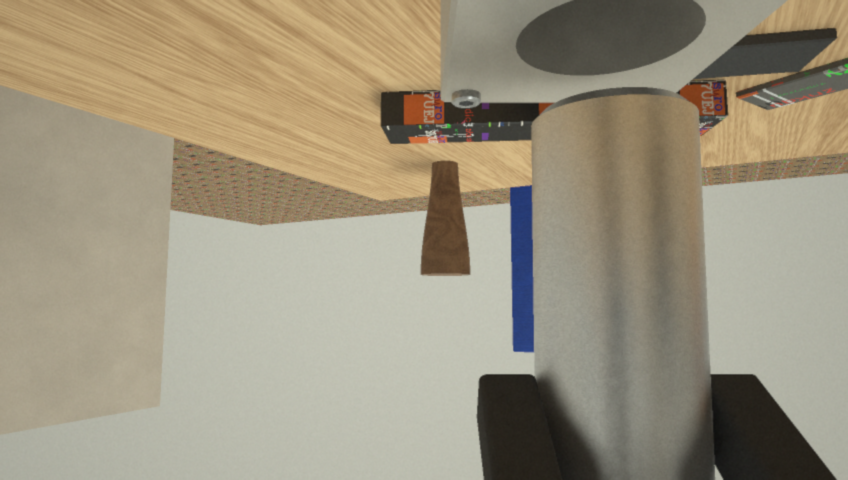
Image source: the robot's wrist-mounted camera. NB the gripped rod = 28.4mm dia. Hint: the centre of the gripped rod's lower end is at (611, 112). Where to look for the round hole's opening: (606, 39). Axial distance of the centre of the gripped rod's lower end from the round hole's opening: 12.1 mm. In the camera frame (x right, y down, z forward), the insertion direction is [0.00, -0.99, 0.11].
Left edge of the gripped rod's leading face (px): (542, 118)
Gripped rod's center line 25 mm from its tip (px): (614, 249)
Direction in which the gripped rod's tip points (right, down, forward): [0.01, -0.99, 0.10]
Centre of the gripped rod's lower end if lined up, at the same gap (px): (608, 105)
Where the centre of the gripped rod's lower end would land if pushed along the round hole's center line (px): (608, 48)

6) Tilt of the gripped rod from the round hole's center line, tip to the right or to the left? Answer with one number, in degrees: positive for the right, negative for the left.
1

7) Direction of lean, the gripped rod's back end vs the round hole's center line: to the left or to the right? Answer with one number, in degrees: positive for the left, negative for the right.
1

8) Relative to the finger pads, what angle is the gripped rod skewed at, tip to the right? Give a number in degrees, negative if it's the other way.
0

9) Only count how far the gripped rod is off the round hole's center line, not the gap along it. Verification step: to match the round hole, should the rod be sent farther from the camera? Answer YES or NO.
NO

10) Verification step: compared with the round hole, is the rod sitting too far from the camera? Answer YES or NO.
YES
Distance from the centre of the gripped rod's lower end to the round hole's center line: 4 mm
